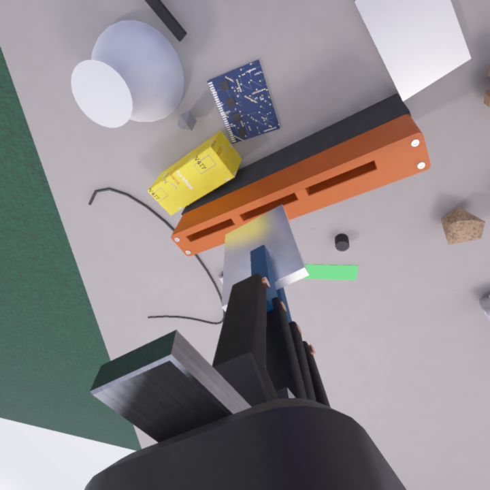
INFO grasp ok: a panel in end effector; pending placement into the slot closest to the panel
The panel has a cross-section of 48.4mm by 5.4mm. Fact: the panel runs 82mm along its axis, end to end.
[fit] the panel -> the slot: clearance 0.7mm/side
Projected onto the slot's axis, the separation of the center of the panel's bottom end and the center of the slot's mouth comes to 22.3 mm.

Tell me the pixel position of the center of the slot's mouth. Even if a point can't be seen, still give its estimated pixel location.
(267, 207)
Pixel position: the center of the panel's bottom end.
(254, 222)
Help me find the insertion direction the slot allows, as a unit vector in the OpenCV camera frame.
[0.17, -0.65, 0.75]
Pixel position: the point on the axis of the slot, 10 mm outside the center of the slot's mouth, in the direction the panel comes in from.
(266, 215)
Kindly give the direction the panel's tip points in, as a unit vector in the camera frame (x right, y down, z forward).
[-0.03, -0.50, 0.87]
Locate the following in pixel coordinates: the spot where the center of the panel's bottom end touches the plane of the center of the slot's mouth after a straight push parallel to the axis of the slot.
(258, 206)
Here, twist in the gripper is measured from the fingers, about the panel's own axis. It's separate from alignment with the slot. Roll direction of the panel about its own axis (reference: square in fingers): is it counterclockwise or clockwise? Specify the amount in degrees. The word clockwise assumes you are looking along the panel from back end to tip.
0 degrees
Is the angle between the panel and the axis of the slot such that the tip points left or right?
Left
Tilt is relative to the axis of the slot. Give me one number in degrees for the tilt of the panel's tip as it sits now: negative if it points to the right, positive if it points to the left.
+10°
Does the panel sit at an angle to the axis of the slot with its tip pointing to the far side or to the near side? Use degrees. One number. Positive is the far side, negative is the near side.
13
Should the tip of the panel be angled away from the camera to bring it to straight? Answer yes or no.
no
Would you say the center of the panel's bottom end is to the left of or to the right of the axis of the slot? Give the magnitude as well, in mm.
Left, 7 mm
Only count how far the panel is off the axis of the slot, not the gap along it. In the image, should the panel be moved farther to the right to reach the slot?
Yes
